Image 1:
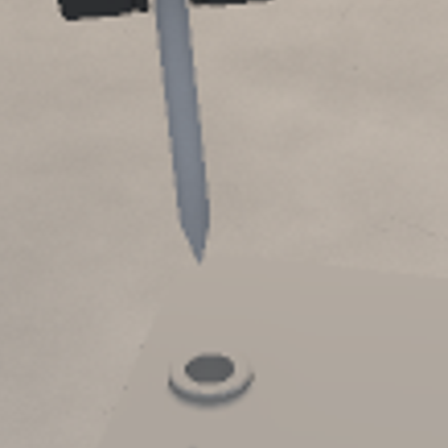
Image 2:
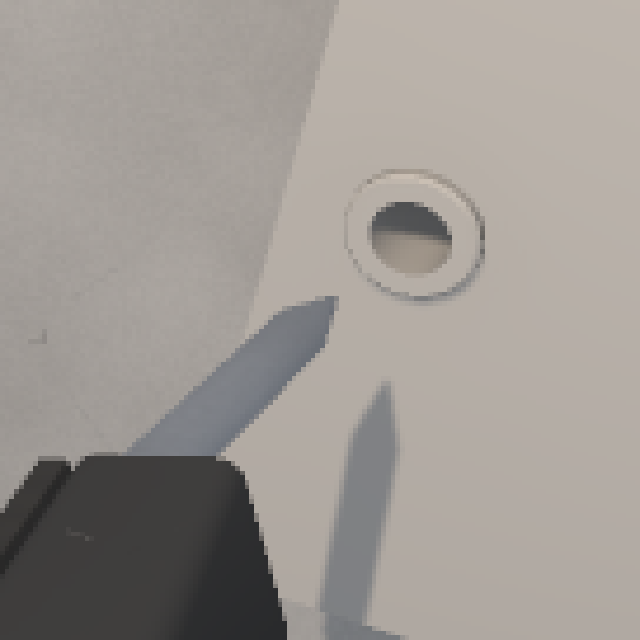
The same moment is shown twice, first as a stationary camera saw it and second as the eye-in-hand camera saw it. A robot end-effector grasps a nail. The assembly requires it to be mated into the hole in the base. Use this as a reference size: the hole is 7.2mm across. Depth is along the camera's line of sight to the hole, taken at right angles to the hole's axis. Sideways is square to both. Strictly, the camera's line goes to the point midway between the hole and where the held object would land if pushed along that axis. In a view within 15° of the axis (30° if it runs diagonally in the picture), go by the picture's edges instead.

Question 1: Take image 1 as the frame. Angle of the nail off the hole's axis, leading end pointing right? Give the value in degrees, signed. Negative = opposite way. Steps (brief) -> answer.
Leading end at (199, 261)
30 mm back along its center line: (176, 58)
If it were straight, that would be at (188, 66)
The difference has a component of 10.8 px left
At about 7.69 px/mm, that's 10.8 / 7.69 = 1.4 mm
Its back end leans asin(1.4 / 30) = 3° that way, so its leading end points right
Answer: +3
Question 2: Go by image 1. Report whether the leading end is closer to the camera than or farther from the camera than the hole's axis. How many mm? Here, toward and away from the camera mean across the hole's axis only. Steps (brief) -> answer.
Image 1: leading end at (199, 261), hole at (209, 369)
Image 2: leading end at (334, 299), hole at (410, 238)
Let g be the gap along the axis, d the offset away from image 1's camera, and s the offset to the right in image 1
s ≈ -0.6 mm
In image 1 it looks 14.8 mm out along the axis: 0.8 g + 0.6 d = 14.8
In image 2 it looks 7.0 mm out along the axis: 0.54 g - 0.72 d - 0.44 s = 7.0
Solving: g = 16.3 mm, d = 2.9 mm
Answer: Farther, 2.9 mm
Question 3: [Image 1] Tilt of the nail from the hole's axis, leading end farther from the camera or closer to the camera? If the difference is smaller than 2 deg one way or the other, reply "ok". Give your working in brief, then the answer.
Leading end at (199, 261)
30 mm back along its center line: (176, 58)
If it were straight, that would be at (188, 66)
The difference has a component of 9.5 px farther from the camera
At about 3.89 px/mm, that's 9.5 / 3.89 = 2.4 mm
Its back end leans asin(2.4 / 30) = 5° that way, so its leading end points closer to the camera
Answer: Closer
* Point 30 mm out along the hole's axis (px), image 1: (199, 187)
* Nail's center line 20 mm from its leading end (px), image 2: (212, 415)
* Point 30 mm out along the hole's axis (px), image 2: (273, 424)
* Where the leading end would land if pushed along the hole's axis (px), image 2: (403, 208)
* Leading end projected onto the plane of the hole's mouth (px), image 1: (205, 357)
